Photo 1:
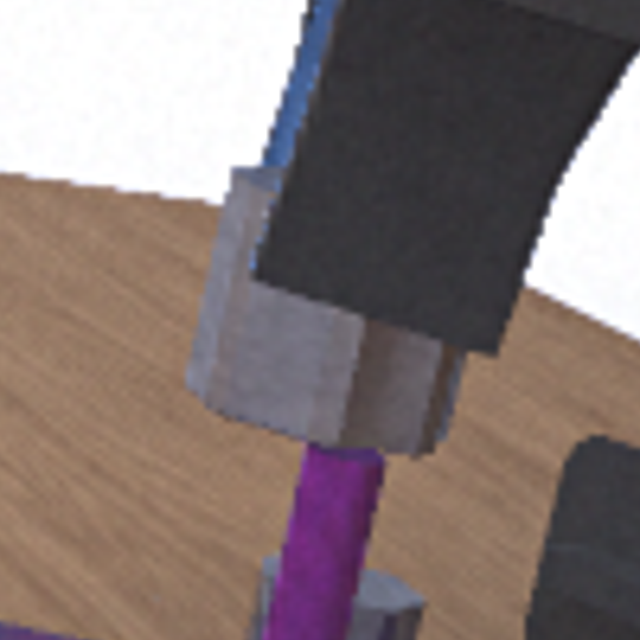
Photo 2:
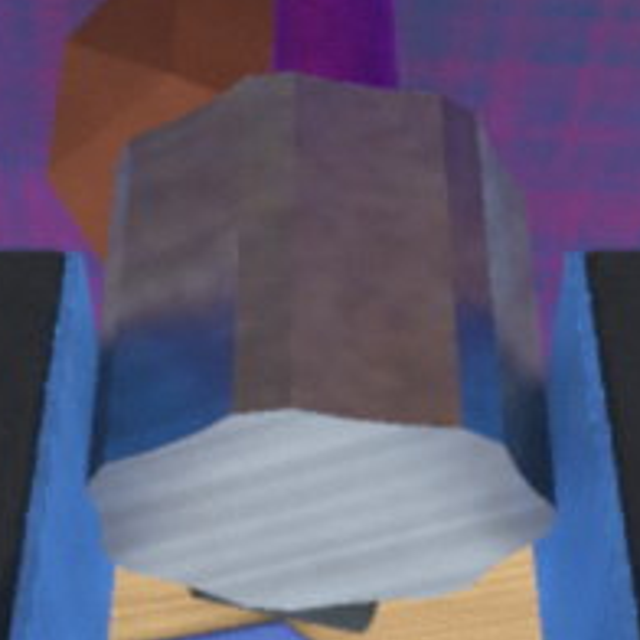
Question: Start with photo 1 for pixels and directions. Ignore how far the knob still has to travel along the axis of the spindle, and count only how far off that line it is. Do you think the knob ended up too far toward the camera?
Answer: No

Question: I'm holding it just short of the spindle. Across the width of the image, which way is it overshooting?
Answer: To the left.

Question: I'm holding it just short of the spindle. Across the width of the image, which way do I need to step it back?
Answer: To the right.
